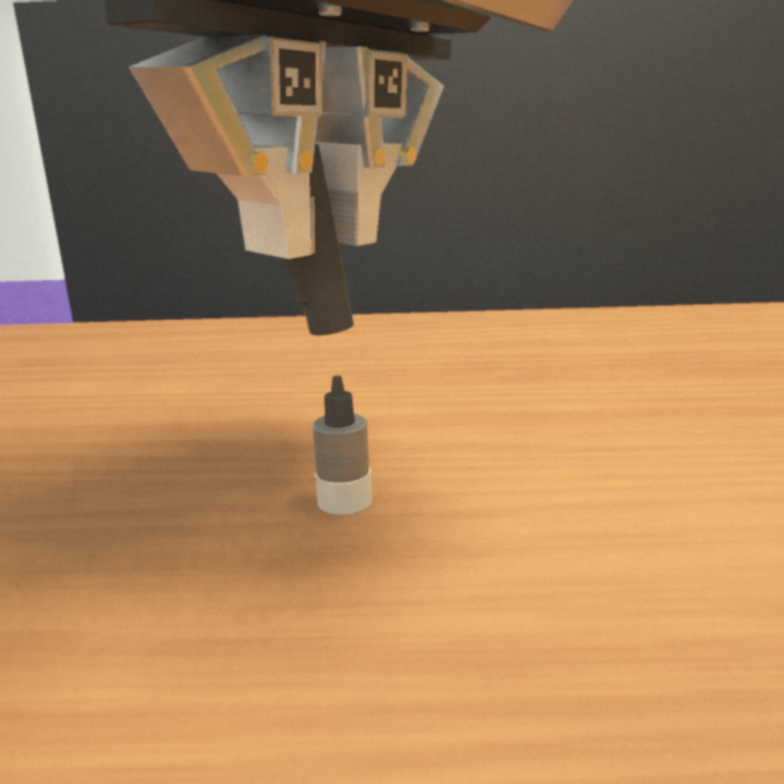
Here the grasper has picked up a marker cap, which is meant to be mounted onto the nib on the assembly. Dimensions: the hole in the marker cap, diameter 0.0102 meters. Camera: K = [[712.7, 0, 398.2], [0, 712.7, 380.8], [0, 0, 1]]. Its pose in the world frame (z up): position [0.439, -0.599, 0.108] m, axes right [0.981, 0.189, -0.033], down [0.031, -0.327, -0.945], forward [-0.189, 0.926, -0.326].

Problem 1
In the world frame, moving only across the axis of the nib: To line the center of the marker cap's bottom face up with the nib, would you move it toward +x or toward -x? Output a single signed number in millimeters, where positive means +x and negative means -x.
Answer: +3.5
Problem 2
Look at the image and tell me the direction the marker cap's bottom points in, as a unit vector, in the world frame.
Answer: [0.13, 0.02, -0.99]
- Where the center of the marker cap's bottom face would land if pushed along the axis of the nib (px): (334,366)
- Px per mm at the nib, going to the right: 3.4
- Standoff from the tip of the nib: 11.8 mm
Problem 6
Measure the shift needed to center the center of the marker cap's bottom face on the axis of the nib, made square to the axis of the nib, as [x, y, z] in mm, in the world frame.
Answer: [3.5, -9.4, 0.0]
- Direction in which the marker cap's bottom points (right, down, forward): [0.17, 0.93, 0.32]
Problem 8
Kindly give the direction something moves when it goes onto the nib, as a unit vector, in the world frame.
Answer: [0.00, 0.00, -1.00]
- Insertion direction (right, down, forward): [0.03, 0.94, 0.33]
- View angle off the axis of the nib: 72°
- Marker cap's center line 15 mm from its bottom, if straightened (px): (328,279)
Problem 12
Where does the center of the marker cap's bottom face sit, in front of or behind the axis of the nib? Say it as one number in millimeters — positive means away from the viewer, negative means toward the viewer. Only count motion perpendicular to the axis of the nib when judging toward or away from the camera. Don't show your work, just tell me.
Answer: +10.0
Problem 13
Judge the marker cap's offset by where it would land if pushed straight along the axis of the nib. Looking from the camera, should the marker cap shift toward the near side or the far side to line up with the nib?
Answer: Near side
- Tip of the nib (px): (336,376)
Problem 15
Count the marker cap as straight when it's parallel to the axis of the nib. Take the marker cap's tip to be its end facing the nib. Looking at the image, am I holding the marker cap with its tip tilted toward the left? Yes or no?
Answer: No
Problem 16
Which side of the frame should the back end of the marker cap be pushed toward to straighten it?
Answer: Right
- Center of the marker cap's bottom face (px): (331,328)
